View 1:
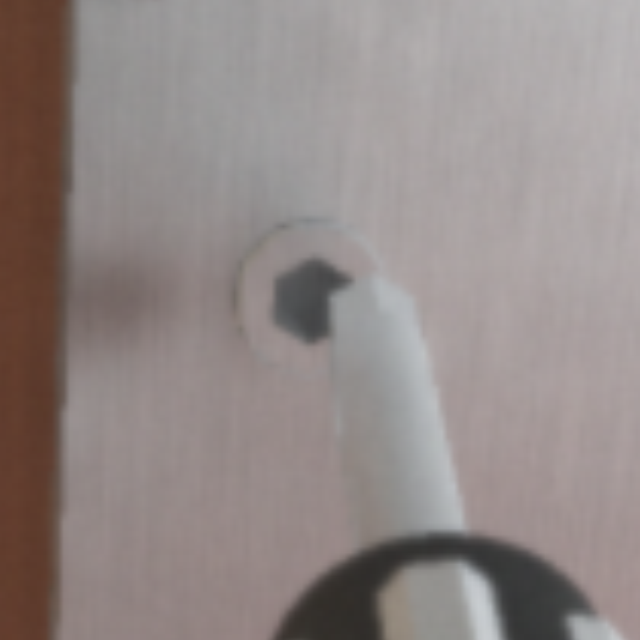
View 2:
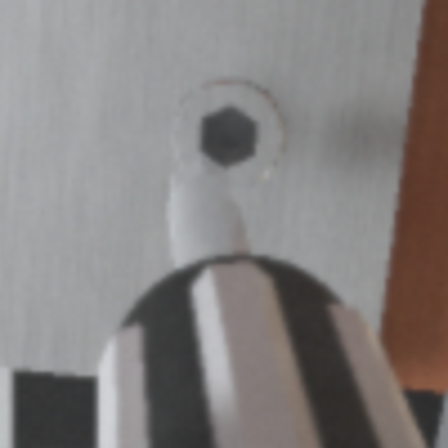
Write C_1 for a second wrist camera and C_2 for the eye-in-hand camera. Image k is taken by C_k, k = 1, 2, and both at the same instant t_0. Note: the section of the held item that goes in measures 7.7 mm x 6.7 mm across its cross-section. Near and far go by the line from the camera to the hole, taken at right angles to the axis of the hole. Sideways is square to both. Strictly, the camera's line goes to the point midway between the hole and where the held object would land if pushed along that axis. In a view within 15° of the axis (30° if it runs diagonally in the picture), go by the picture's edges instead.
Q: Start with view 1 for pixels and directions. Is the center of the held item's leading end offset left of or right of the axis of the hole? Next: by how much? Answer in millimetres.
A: Right, 3.4 mm
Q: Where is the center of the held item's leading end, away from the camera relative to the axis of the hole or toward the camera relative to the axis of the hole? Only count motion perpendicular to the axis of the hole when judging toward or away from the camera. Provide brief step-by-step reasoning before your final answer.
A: View 1: tip at (369, 317), hole at (312, 301)
View 2: tip at (199, 189), hole at (228, 137)
Let g be the gap along the axis, d the offset away from view 1's camera, and s the offset to the right in view 1
s ≈ 3.4 mm
In view 1 it looks 3.5 mm out along the axis: 0.31 g + 0.95 d - 0.02 s = 3.5
In view 2 it looks 6.5 mm out along the axis: 0.24 g - 0.72 d + 0.65 s = 6.5
Solving: g = 14.7 mm, d = -1.0 mm
So: Toward
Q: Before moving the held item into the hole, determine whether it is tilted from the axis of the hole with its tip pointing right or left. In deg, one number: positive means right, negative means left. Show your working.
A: Tip at (369, 317)
50 mm back along its center line: (413, 563)
If it were straight, that would be at (501, 530)
The difference has a component of 93.0 px left
At about 15.35 px/mm, that's 93.0 / 15.35 = 6.1 mm
Its back end leans asin(6.1 / 50) = 7° that way, so its tip points right
So: 7
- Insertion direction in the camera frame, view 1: [-0.12, -0.50, 0.86]
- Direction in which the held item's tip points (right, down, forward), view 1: [-0.01, -0.54, 0.84]
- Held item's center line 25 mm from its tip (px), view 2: (209, 244)
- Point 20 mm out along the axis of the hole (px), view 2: (217, 180)
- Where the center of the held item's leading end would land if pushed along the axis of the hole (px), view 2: (207, 157)
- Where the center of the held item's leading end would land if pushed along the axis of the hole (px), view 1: (340, 270)
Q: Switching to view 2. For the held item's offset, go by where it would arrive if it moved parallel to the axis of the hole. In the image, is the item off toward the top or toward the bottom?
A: Bottom
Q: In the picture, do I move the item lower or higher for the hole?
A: Move it higher in the picture.
